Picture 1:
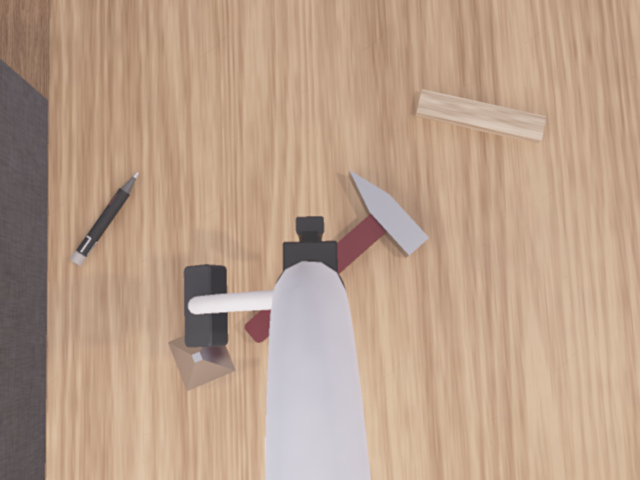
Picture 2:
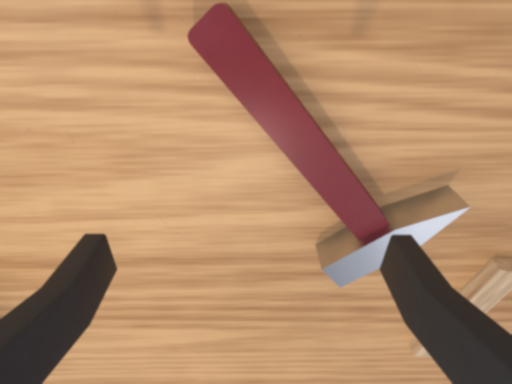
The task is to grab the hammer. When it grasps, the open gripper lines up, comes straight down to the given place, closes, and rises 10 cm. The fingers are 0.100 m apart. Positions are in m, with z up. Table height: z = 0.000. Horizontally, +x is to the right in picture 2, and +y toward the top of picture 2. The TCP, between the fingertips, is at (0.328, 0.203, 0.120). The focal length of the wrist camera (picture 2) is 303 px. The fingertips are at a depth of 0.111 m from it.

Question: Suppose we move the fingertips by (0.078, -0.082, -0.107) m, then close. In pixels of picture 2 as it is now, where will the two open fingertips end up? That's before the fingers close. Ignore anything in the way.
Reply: (285, 231) and (407, 231)

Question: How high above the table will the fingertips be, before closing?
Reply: 0.014 m

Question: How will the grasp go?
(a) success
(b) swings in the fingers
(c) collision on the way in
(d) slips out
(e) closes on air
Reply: c
